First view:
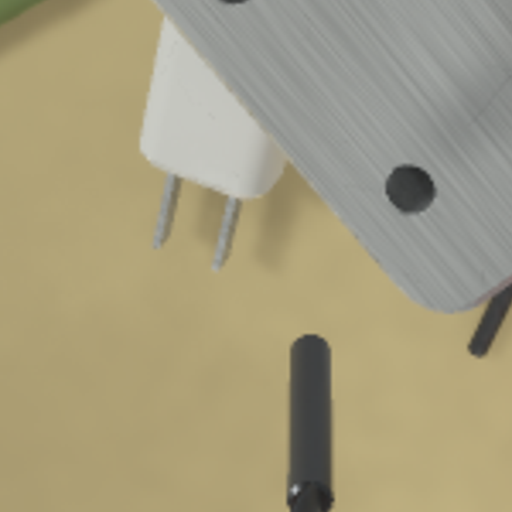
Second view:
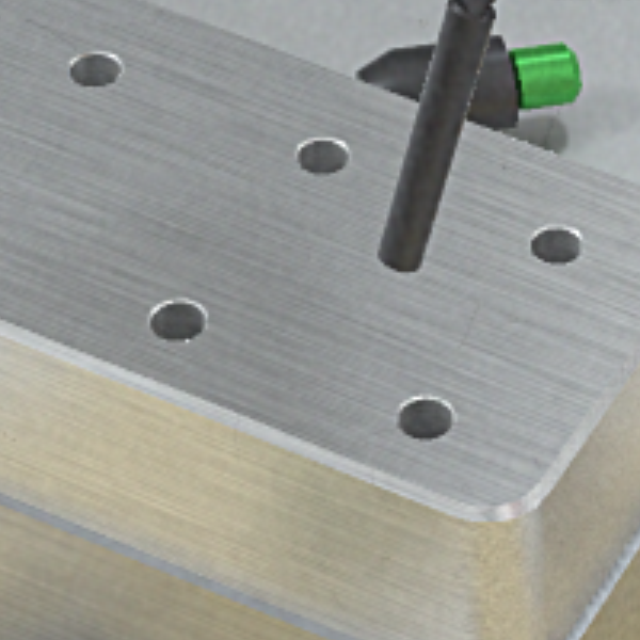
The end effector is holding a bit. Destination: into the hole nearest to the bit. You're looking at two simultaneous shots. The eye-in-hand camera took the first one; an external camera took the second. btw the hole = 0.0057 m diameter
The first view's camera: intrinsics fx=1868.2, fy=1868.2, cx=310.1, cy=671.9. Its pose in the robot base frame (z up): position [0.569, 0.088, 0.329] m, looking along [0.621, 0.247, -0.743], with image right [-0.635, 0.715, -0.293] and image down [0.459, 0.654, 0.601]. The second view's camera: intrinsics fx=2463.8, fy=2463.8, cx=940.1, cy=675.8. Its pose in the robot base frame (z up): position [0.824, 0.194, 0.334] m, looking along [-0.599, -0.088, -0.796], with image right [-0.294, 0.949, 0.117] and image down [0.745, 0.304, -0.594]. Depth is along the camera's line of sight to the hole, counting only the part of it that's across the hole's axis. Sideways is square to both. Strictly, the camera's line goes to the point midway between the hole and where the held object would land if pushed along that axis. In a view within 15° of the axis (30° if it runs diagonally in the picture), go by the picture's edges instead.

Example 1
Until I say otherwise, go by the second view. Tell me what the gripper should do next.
Swing the bit's tail end 16.2° to the left and 5.6° toward the viewer, pivoting on its leading end. Move the bit 1 mm to the right and 6 mm away from the viewer. Then push it straight in.
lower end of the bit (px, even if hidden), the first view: (310, 351)
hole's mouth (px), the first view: (409, 190)
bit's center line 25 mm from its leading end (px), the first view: (310, 481)
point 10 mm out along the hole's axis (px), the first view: (385, 228)
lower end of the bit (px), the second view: (398, 261)
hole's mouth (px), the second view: (425, 417)
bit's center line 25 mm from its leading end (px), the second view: (463, 39)
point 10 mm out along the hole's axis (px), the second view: (420, 350)
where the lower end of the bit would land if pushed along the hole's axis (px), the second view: (414, 461)
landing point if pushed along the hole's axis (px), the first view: (383, 232)

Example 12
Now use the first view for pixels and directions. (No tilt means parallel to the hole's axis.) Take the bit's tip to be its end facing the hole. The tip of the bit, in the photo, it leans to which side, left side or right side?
left
